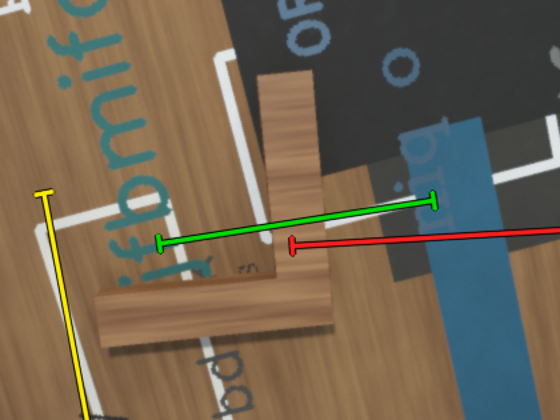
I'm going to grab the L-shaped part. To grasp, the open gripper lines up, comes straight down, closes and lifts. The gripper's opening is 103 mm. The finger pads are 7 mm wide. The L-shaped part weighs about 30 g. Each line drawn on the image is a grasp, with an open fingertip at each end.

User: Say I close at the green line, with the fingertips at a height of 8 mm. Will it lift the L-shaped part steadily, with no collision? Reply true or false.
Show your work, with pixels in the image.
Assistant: Open fingertips: (159, 243) and (433, 200)
Way in: clear.
The fingers overlap it by 9 mm from their tips.
Width at the pads: 19 mm
Once gripped, the pads press on it head-on.
Weight: about 30 g
Center of mass: (249, 247), 19 mm horizontally from the middle of where it's gripped
The pads can hold that.
Answer: true
